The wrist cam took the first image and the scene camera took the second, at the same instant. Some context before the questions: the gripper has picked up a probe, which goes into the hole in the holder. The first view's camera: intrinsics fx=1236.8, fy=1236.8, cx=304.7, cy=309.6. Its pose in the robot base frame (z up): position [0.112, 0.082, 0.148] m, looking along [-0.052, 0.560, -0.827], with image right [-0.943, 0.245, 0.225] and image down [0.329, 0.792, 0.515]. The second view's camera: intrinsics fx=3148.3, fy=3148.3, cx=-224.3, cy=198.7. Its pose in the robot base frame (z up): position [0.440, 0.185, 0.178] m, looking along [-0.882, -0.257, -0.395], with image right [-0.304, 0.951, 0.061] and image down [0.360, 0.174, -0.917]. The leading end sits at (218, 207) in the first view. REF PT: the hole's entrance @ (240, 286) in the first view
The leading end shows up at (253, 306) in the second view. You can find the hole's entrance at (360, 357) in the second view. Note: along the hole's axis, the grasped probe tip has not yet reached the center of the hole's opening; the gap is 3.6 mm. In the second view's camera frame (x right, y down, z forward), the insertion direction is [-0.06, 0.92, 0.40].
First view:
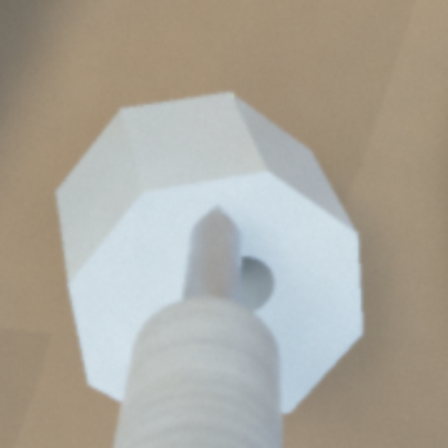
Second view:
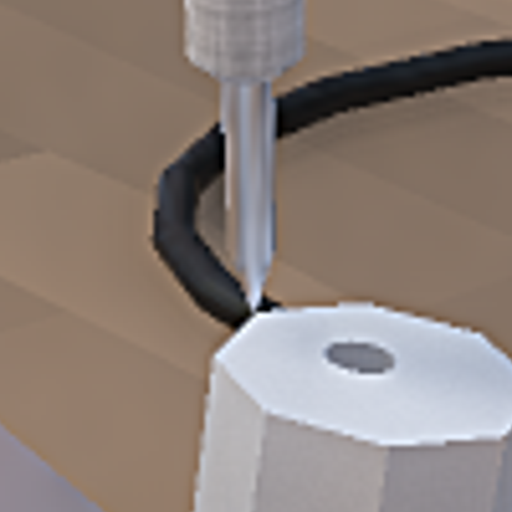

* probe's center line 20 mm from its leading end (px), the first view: (211, 291)
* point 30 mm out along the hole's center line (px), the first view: (296, 440)
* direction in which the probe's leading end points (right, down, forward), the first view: [-0.03, -0.47, 0.88]
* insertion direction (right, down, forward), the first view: [-0.22, -0.52, 0.83]
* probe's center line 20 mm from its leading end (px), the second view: (249, 156)
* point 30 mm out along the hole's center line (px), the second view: (397, 113)
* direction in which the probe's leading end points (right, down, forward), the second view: [0.10, 0.86, 0.51]
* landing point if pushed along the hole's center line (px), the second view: (250, 335)
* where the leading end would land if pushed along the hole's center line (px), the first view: (212, 193)
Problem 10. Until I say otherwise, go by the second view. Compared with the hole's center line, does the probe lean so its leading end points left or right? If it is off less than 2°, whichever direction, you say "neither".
right
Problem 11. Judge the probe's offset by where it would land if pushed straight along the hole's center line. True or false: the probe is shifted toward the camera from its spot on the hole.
False
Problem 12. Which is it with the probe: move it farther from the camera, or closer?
Move it closer to the camera, 1.6 mm.
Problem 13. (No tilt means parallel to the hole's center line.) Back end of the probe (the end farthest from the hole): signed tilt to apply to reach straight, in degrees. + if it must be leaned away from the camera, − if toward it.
9.2°
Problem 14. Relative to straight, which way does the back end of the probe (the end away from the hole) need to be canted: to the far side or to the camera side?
Far side
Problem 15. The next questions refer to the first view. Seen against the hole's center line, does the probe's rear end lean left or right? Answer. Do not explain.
left
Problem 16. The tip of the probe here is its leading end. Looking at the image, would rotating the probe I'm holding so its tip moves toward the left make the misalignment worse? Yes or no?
No
